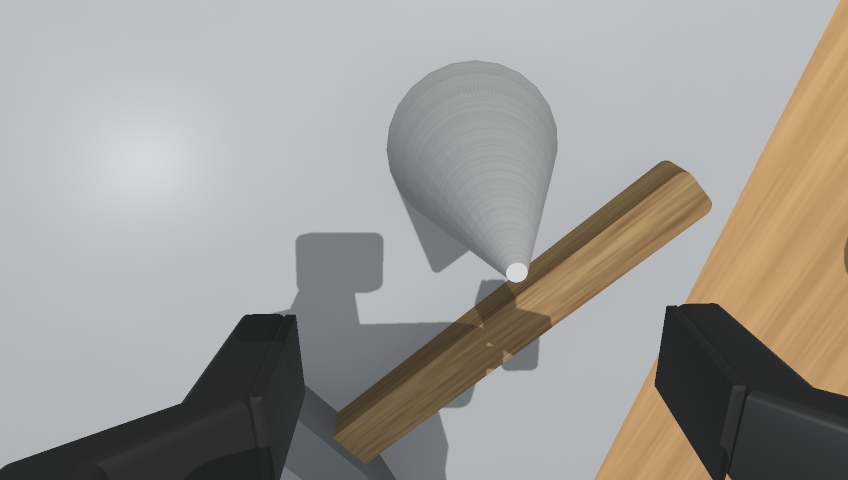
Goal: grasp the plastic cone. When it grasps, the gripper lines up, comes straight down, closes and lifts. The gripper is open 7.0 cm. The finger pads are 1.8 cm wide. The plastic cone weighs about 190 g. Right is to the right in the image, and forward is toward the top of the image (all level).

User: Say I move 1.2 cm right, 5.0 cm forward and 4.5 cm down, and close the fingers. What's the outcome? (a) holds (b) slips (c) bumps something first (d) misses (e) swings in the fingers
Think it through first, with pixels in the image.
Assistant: Open fingertips: (373, 65) and (670, 57)
Their height above the table: 11.2 cm
Way in: clear.
Between the pads: nothing. They close 3.1 cm to the side of it.
Answer: d

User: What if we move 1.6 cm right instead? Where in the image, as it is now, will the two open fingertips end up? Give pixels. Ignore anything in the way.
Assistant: (380, 354) and (738, 345)

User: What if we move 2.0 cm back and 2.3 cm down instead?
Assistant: (326, 371) and (609, 364)

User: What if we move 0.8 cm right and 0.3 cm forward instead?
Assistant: (341, 338) and (703, 330)

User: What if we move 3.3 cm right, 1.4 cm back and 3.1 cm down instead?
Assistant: (460, 333) and (735, 327)
